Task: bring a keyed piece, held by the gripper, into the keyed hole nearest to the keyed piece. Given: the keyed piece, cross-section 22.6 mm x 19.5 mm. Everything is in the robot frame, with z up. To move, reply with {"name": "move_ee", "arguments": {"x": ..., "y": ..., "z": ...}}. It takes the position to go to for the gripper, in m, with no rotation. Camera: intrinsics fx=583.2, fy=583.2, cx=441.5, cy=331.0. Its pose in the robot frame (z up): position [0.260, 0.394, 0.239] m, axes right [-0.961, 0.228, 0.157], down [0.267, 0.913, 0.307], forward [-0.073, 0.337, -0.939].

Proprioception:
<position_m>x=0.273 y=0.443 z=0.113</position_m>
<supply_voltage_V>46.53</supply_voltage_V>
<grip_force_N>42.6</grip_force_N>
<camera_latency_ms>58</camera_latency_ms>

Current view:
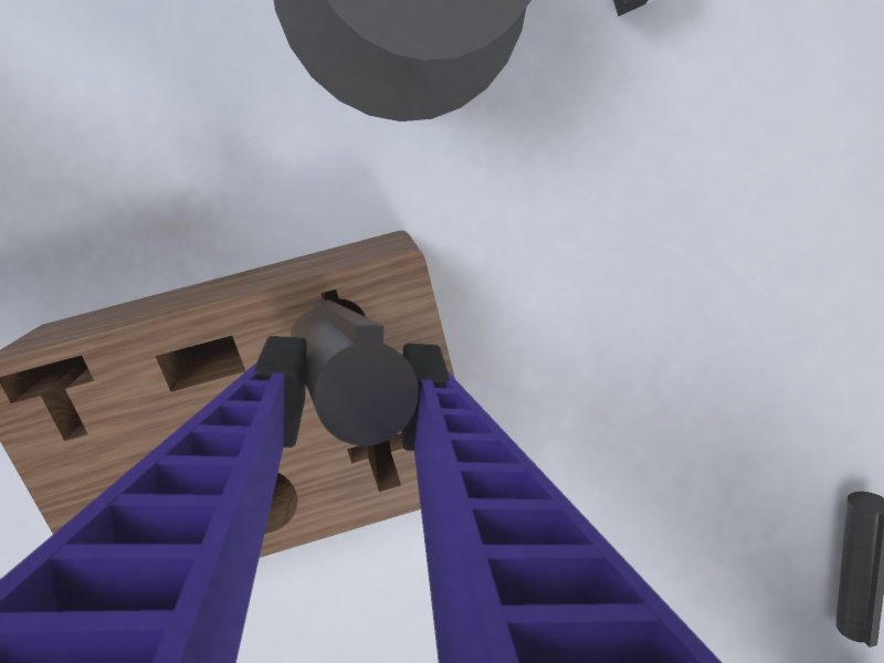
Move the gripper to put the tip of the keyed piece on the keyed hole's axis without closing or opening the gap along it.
{"name": "move_ee", "arguments": {"x": 0.267, "y": 0.443, "z": 0.113}}
